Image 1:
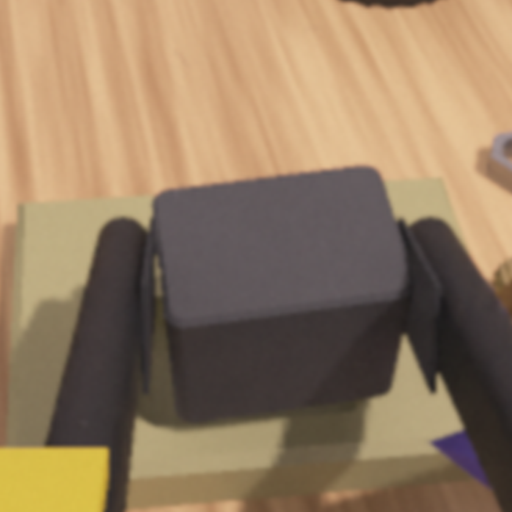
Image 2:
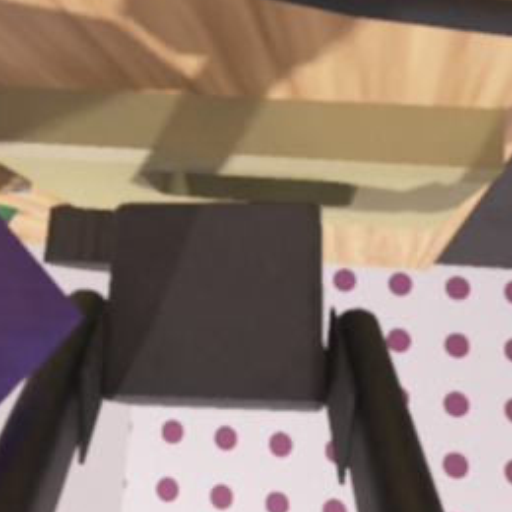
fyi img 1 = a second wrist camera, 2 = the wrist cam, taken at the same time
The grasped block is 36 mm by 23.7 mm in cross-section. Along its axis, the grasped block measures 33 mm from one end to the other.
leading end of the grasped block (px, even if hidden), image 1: (274, 345)
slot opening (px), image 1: (244, 351)
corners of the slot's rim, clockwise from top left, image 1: (130, 297), (338, 282), (370, 410), (137, 429)
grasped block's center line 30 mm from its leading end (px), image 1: (278, 248)
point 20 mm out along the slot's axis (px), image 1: (249, 279)
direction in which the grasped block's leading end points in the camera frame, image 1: [0.03, 0.69, 0.73]
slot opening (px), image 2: (250, 190)
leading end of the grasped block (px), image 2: (222, 219)
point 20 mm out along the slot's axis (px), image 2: (242, 297)
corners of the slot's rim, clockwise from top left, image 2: (135, 169), (360, 182), (349, 207), (161, 195)
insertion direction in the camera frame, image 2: [0.09, -0.97, 0.22]
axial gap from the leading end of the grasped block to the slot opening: 0.006 m
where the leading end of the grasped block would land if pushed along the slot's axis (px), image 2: (225, 184)
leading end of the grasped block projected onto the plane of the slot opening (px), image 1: (272, 367)
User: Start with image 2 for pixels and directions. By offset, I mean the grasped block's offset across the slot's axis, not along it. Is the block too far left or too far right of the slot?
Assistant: left
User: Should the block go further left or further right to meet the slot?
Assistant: right
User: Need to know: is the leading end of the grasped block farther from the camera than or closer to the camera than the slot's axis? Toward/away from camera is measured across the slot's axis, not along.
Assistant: closer
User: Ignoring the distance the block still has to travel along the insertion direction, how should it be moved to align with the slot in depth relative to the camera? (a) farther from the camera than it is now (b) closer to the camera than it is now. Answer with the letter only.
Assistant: a
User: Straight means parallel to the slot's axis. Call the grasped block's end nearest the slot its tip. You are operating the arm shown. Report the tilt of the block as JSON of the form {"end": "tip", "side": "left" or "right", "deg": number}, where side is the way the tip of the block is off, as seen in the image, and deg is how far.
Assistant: {"end": "tip", "side": "left", "deg": 3}
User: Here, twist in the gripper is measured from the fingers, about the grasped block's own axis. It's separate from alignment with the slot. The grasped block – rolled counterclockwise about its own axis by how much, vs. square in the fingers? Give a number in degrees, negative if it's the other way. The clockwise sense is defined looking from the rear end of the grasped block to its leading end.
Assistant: 7
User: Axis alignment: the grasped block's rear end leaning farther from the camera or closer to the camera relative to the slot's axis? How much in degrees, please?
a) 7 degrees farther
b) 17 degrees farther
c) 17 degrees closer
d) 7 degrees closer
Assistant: d
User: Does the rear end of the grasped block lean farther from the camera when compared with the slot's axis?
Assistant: no
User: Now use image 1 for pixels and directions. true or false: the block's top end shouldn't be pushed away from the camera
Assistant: false
